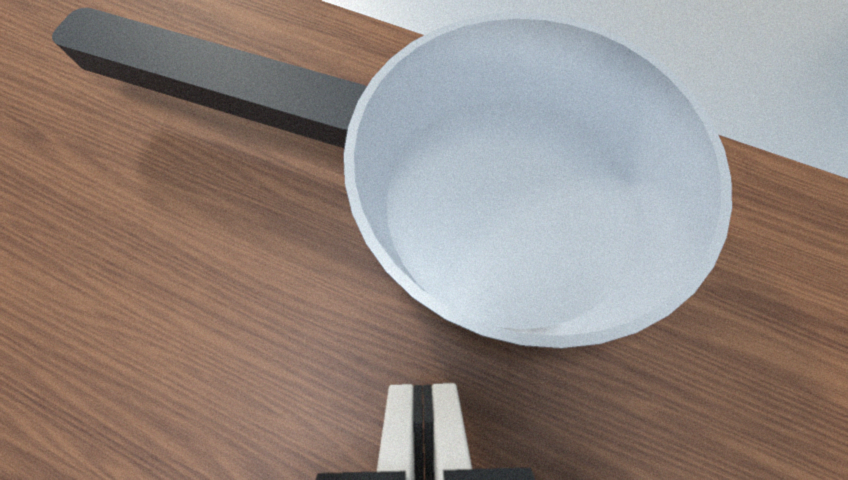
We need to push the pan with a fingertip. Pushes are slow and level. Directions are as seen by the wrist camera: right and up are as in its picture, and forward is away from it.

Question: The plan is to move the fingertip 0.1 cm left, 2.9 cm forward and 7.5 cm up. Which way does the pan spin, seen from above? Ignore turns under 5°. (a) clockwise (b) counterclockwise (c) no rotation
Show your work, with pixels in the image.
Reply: The push goes from [423, 418] to [421, 177].
In the image, it goes mostly up.
The center of mass is at [491, 182]. Projected to the push's height, it's at [501, 151].
The push's line passes left of the center of mass.
Pushing up, left of the center of mass, turns it clockwise.
Answer: a

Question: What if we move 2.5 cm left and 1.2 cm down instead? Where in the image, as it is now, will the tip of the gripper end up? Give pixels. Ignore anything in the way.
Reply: [336, 458]

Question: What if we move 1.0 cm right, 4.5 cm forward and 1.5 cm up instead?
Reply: [448, 331]

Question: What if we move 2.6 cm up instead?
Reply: [423, 327]

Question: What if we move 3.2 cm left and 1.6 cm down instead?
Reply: [314, 473]

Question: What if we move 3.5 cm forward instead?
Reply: [423, 377]

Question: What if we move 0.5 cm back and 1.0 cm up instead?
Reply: [423, 390]
